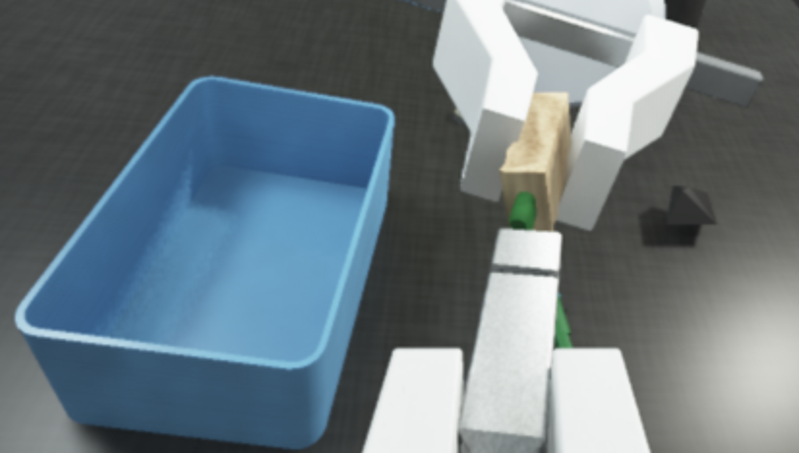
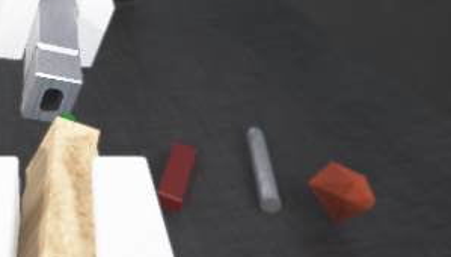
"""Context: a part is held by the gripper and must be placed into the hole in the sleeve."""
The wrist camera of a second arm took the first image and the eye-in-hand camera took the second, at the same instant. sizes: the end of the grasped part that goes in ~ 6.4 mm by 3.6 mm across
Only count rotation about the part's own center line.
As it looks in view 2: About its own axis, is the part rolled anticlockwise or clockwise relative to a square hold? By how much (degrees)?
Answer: Clockwise, 22°

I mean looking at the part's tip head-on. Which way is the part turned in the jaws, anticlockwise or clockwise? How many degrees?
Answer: Anticlockwise, 22°

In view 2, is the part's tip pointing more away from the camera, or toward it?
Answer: Away
